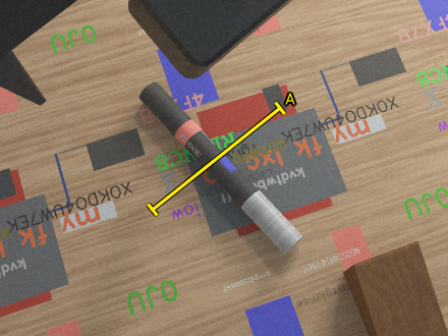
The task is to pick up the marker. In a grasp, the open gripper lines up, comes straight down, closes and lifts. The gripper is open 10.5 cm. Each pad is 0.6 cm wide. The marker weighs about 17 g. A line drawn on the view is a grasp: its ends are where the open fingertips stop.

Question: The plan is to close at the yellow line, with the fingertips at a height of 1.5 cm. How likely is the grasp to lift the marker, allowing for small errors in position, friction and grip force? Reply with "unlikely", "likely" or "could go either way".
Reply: unlikely
